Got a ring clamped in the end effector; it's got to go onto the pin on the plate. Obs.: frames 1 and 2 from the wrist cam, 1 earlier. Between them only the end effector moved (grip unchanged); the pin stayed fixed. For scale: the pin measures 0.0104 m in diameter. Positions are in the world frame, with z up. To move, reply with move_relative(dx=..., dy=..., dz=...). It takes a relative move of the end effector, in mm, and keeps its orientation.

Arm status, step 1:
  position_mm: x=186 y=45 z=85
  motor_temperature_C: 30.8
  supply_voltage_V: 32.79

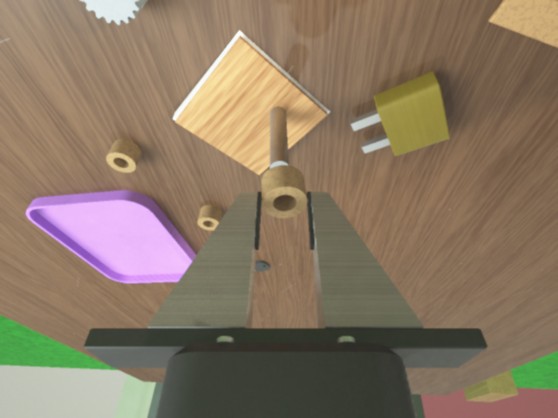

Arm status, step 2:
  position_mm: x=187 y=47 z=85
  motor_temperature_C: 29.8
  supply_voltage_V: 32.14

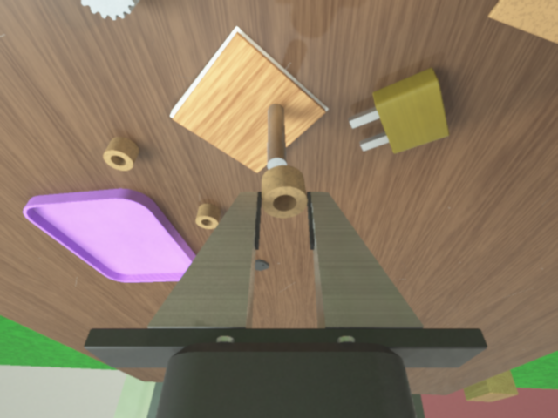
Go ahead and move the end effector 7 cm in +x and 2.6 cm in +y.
move_relative(dx=70, dy=26, dz=0)
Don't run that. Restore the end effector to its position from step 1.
move_relative(dx=-1, dy=-2, dz=0)
